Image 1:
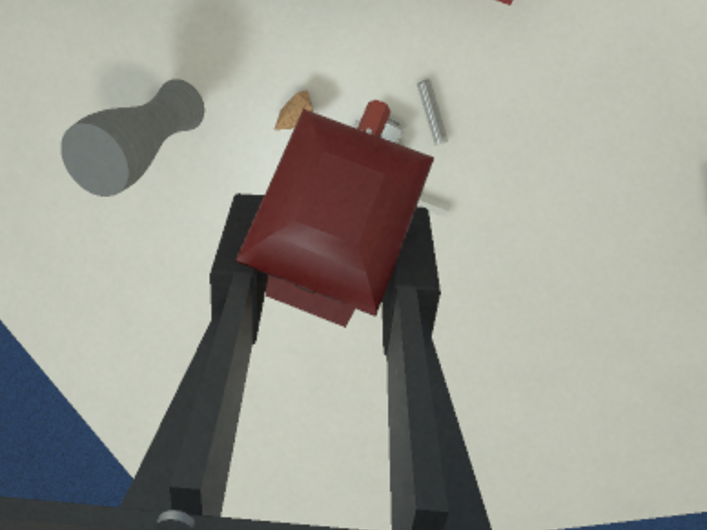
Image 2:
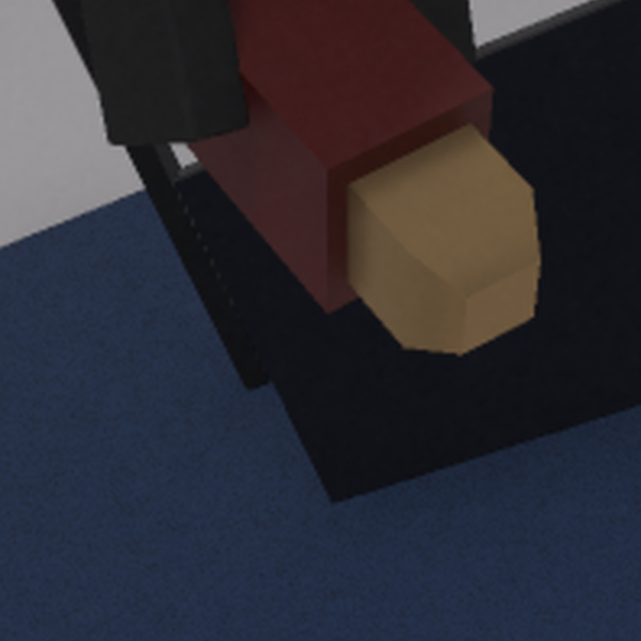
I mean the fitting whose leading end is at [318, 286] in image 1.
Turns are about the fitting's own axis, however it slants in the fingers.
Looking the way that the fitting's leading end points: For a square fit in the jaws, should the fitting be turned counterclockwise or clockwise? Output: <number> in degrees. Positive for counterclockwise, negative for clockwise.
17
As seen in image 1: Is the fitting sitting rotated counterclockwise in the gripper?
No
